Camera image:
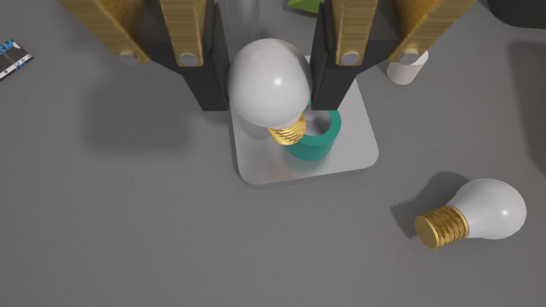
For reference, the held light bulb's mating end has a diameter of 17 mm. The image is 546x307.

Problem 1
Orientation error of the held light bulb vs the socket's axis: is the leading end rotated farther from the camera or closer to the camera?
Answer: Farther

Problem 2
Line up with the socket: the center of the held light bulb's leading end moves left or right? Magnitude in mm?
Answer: Right, 11 mm

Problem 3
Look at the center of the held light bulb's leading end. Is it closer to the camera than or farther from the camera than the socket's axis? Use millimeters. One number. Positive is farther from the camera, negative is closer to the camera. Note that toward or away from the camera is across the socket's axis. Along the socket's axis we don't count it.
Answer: -13

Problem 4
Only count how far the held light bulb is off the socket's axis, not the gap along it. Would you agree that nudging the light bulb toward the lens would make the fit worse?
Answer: Yes

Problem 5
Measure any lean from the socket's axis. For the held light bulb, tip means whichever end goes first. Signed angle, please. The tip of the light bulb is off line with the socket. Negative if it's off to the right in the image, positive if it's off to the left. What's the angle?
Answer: -13.0°

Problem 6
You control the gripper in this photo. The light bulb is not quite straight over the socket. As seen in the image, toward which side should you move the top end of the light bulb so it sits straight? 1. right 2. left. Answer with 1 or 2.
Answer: 1
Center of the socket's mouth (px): (313, 119)
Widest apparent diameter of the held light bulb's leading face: 34 px
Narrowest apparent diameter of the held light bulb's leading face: 30 px
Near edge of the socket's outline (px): (310, 135)
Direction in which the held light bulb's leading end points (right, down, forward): [0.23, 0.36, 0.90]
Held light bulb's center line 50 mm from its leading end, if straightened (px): (297, 53)
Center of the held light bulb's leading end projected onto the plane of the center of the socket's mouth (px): (287, 138)
